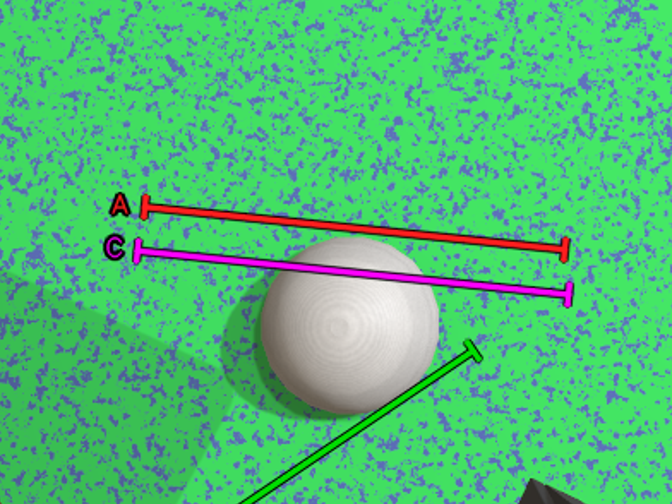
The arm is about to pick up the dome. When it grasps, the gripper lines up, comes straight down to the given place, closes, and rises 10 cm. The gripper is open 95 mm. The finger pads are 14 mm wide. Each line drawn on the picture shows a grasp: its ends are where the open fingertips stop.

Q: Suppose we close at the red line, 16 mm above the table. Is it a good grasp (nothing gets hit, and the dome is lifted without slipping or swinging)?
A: No.
